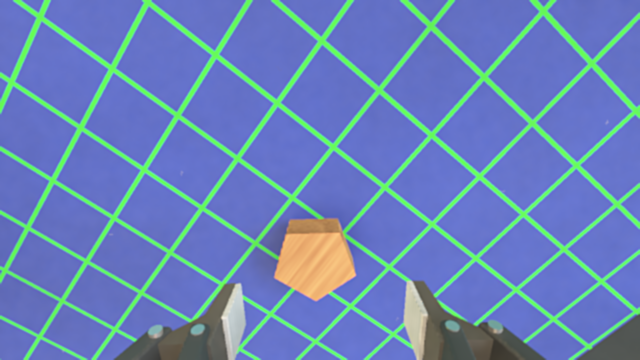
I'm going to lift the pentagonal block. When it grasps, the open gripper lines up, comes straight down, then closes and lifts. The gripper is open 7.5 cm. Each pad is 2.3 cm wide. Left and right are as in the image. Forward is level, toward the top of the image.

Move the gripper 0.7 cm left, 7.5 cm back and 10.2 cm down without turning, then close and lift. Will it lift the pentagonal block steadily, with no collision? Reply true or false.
false

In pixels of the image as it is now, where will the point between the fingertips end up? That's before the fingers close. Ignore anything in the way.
(314, 291)

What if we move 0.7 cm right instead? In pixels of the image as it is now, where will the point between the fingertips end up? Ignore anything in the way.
(338, 302)
